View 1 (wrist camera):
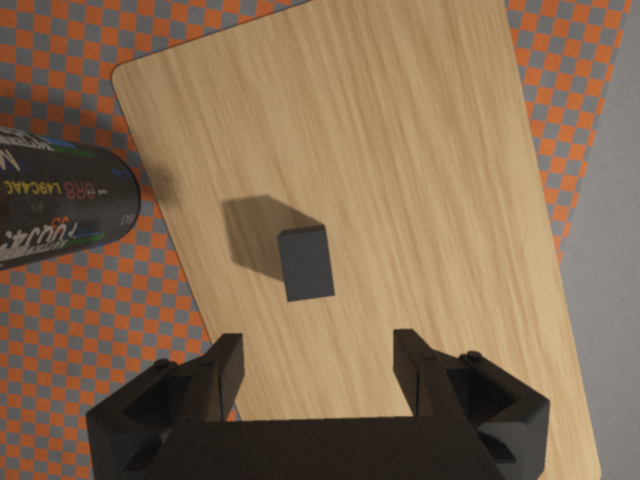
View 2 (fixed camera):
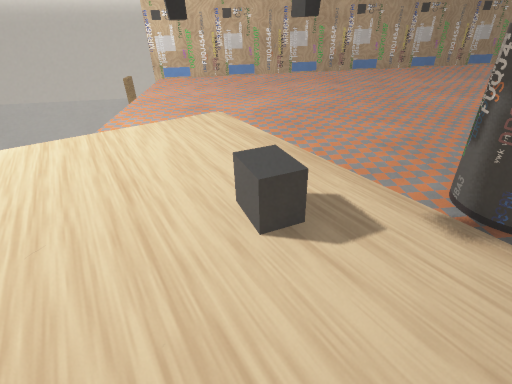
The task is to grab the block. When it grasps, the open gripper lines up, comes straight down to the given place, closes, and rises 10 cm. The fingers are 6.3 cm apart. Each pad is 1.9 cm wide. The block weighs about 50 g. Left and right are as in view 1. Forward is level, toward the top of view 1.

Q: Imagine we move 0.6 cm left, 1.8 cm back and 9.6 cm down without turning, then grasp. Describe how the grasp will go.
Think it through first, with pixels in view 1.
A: Open fingertips: [264, 312] and [351, 310]
Their height above the table: 2.0 cm
Way in: clear.
Between the pads: nothing. They close 0.4 cm to the side of it.
Answer: The fingers miss it, and close on air.
